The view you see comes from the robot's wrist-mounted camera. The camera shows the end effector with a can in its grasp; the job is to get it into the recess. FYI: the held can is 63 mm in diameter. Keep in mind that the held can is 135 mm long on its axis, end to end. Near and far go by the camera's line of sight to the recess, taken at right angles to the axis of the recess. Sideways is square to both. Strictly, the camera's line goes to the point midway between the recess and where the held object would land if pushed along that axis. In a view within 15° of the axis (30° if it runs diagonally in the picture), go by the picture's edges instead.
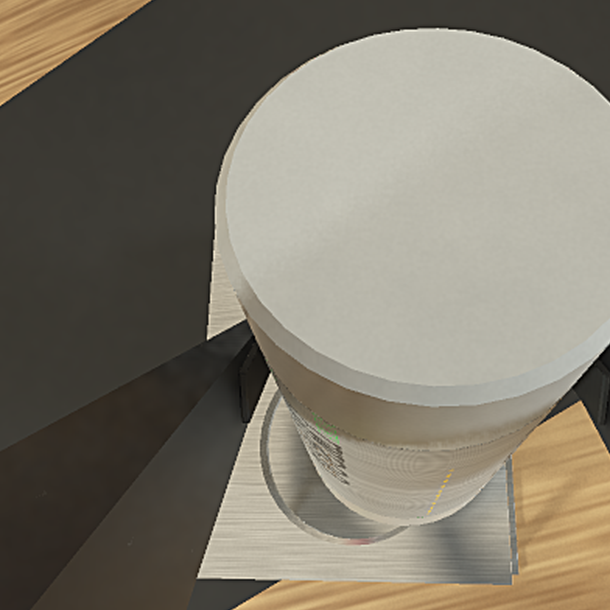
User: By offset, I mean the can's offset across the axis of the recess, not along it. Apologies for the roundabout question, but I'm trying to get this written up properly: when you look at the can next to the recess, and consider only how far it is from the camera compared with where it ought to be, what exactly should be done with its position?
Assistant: Move it farther from the camera

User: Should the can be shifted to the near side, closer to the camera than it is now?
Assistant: No

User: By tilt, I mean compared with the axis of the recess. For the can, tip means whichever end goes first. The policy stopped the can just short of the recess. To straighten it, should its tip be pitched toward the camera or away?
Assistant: Its tip should be pitched toward the camera.

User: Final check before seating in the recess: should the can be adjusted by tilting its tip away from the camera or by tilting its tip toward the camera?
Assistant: It should be adjusted by tilting its tip 9° toward the camera.

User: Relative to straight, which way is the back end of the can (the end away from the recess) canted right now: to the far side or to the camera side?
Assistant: Camera side

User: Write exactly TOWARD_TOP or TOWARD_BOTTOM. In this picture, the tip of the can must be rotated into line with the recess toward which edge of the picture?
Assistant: TOWARD_TOP

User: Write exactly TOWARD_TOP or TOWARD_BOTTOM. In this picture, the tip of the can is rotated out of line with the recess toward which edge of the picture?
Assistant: TOWARD_BOTTOM

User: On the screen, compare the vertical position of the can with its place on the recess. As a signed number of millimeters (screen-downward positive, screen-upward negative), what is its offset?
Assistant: -12 mm

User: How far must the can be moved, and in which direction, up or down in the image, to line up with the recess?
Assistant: 12 mm down
